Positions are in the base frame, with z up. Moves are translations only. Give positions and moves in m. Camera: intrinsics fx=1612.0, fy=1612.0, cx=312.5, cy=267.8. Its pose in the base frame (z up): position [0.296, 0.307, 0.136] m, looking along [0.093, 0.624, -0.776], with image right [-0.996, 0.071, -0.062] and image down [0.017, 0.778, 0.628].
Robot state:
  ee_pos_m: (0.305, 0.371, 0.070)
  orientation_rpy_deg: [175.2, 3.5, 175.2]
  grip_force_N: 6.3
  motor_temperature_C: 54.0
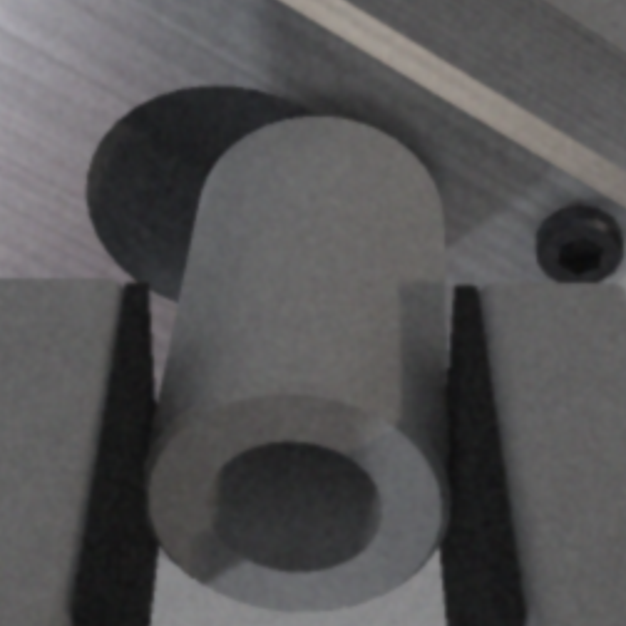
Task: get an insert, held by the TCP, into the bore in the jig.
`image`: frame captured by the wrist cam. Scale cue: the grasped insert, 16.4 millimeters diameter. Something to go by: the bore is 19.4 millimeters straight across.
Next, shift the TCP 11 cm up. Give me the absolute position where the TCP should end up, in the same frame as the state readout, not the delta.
(0.305, 0.371, 0.180)
